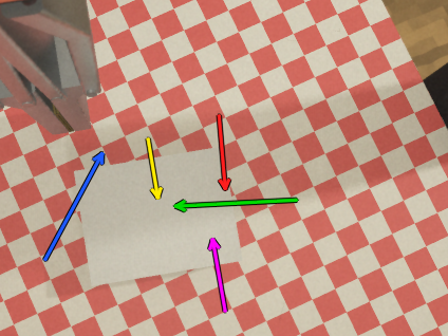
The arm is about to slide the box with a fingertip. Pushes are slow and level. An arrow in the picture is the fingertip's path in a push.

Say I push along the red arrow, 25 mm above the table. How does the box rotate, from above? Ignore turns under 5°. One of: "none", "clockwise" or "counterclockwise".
clockwise
